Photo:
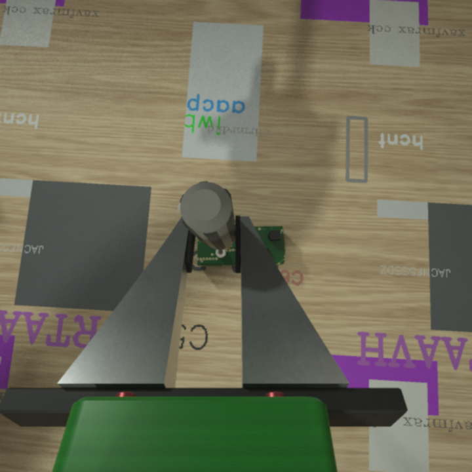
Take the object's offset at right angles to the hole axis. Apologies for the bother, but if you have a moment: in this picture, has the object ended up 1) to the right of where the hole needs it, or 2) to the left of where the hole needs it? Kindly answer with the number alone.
1

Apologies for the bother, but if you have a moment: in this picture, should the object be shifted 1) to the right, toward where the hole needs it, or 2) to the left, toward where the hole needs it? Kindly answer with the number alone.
2

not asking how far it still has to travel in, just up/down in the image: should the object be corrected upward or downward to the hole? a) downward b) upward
a
